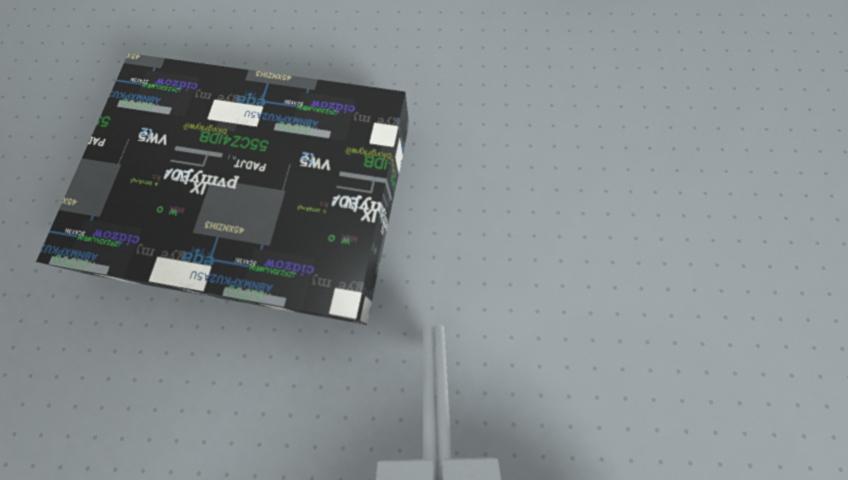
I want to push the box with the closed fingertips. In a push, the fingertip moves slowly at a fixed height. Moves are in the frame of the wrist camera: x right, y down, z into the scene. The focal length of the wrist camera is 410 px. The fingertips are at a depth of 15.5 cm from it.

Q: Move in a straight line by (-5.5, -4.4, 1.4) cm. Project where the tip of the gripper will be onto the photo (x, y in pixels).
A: (298, 227)

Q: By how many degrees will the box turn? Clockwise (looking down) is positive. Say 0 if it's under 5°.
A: 0

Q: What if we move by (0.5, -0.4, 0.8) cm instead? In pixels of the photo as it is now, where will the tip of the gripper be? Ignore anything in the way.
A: (446, 324)

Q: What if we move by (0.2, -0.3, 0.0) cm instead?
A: (438, 332)

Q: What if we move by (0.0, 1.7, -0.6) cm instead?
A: (434, 390)
